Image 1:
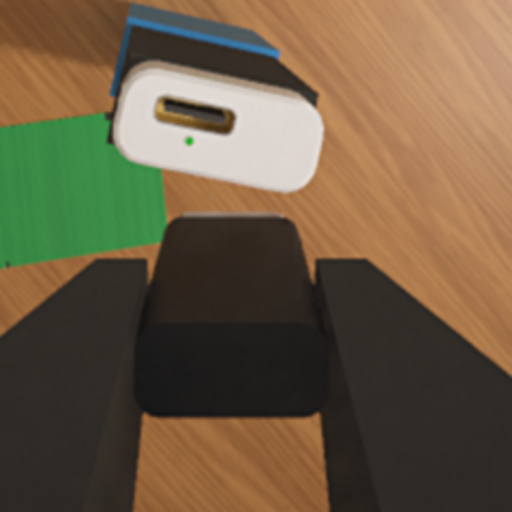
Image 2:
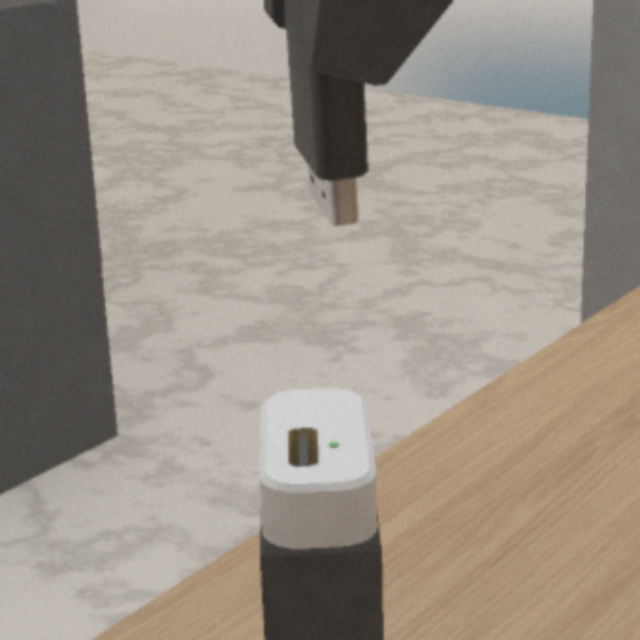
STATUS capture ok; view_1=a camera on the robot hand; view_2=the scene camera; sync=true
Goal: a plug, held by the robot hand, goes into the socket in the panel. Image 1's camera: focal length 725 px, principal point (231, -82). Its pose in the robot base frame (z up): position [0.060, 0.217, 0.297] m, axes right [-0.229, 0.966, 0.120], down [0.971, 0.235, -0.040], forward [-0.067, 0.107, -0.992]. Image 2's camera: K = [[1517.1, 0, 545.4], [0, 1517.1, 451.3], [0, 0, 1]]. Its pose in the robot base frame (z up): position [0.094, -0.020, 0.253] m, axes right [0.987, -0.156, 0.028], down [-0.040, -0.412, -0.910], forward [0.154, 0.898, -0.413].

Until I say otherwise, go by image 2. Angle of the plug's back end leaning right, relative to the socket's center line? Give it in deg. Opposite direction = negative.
-2

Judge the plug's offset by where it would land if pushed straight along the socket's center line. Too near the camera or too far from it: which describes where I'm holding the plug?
Too far from it.

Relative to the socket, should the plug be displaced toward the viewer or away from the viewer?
Toward the viewer

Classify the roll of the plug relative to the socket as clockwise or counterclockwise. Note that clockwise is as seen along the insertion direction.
counterclockwise

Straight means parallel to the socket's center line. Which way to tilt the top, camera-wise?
Away from the camera.

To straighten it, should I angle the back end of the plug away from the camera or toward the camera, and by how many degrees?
Away from the camera, 7 degrees

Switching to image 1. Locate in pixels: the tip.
(231, 228)

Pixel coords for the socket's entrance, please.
(195, 115)

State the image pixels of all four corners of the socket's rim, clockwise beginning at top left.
(159, 94), (237, 111), (231, 136), (153, 119)

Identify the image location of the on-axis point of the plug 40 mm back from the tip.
(231, 355)

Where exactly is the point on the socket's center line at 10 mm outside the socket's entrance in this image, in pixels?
(198, 126)

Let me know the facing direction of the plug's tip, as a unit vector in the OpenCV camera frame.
[0.00, 0.10, 1.00]

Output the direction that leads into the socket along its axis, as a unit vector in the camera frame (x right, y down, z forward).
[-0.12, 0.04, 0.99]

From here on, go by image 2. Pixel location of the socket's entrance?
(303, 446)

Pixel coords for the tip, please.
(333, 207)

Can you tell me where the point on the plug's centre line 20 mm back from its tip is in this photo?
(327, 95)

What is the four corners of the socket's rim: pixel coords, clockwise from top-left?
(287, 428), (317, 427), (319, 466), (288, 467)

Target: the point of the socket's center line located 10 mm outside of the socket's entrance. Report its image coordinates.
(301, 396)

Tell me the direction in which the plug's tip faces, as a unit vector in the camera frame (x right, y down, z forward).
[-0.02, 0.85, 0.53]

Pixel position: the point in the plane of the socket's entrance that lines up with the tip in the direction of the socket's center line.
(340, 435)

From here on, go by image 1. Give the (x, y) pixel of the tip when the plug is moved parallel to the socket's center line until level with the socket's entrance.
(207, 151)
